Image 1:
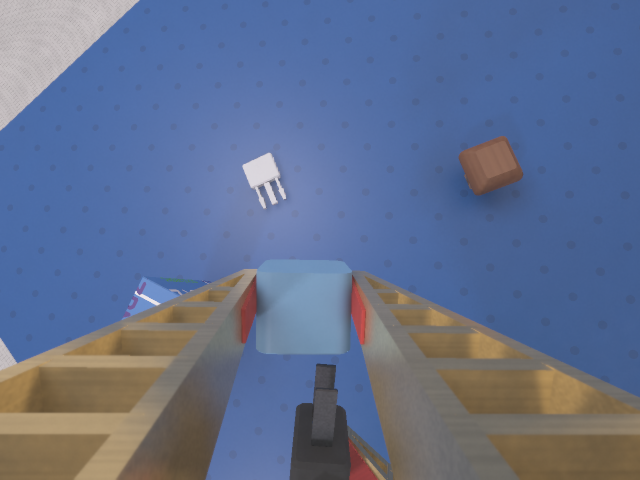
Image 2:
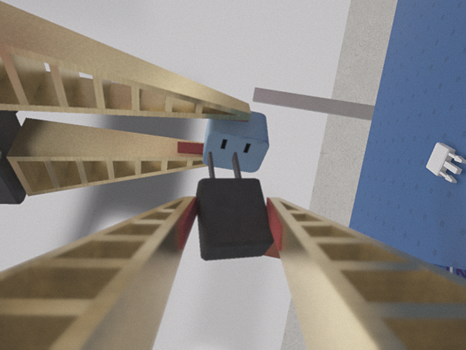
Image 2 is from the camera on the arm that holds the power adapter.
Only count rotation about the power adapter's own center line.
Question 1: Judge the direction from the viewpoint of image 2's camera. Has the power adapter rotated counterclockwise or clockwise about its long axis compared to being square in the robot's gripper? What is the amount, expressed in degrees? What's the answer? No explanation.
Clockwise, 11°

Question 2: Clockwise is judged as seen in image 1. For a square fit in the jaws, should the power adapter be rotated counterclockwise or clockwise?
Clockwise

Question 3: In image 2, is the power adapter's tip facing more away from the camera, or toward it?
Away

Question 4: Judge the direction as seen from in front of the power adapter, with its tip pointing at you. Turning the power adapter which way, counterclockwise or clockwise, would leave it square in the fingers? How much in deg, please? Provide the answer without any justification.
Clockwise, 11°
